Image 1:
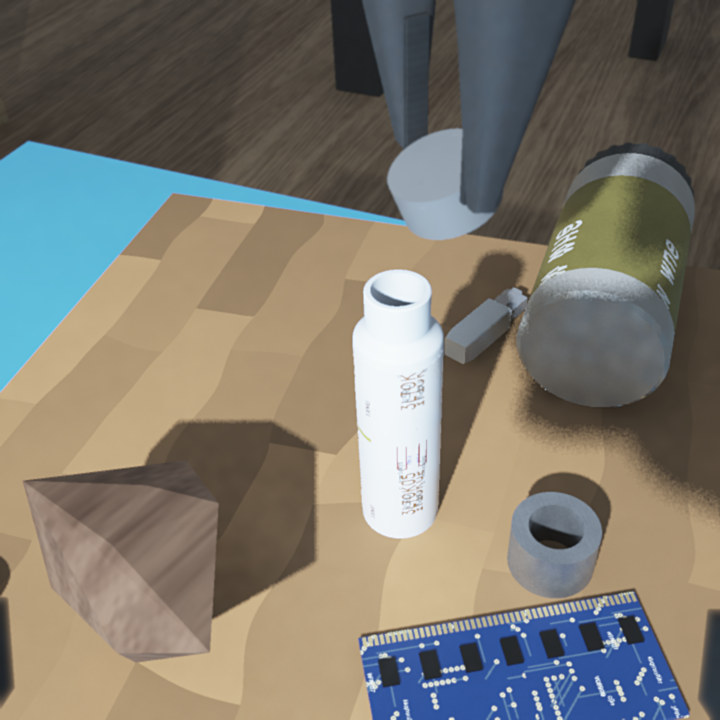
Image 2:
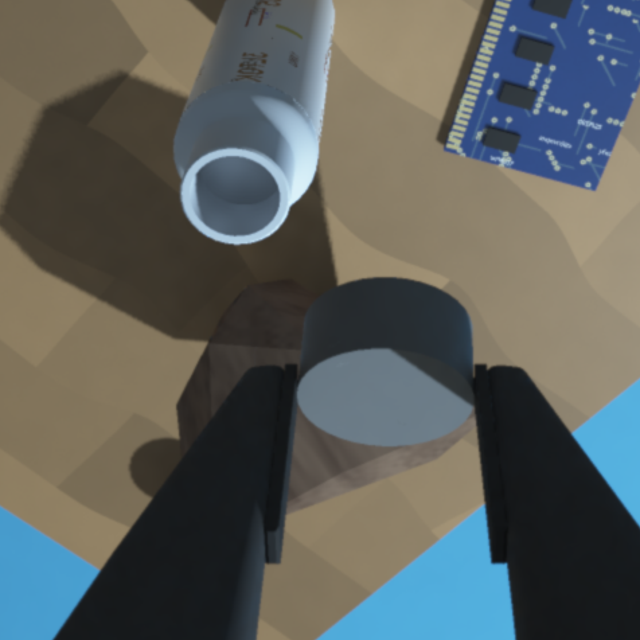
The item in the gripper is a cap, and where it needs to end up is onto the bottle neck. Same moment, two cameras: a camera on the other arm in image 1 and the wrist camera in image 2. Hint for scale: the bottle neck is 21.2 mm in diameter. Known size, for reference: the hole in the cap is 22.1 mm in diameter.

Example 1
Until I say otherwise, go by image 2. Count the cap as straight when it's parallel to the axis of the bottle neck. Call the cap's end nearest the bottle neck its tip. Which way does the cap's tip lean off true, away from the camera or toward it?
Toward
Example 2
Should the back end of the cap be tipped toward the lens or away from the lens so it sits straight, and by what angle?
Toward the lens, 21°
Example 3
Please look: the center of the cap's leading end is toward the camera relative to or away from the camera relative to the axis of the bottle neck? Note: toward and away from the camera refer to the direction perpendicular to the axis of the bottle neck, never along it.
toward
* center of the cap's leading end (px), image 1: (453, 203)
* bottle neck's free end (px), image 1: (397, 289)
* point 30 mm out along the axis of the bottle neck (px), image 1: (396, 206)
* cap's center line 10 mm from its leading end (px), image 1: (441, 173)
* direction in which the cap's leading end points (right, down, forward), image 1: [0.36, 0.60, 0.71]
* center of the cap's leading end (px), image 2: (388, 327)
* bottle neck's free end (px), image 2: (234, 196)
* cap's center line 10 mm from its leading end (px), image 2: (386, 382)
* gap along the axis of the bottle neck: 46.9 mm
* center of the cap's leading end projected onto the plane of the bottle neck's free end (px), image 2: (387, 190)
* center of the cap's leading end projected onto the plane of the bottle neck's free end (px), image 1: (448, 342)
